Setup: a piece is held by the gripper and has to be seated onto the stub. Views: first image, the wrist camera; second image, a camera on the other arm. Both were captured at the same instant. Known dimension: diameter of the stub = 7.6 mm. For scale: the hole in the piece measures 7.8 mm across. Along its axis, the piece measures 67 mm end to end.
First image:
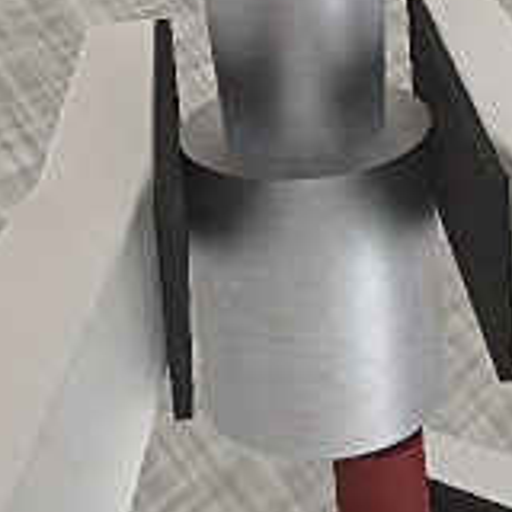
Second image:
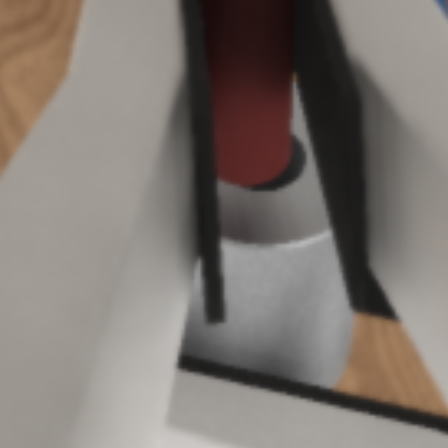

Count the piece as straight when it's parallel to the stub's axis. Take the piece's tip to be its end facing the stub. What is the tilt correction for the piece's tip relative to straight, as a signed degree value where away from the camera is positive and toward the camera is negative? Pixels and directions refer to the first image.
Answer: +2.9°

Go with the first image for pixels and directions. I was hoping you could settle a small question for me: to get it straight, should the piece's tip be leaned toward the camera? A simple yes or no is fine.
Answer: No

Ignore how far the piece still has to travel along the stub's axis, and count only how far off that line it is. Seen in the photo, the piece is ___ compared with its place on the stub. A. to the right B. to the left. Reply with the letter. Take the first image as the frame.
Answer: B

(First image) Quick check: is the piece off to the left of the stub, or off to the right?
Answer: It's off to the left.

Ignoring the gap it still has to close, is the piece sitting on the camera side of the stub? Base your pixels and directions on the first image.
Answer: Yes
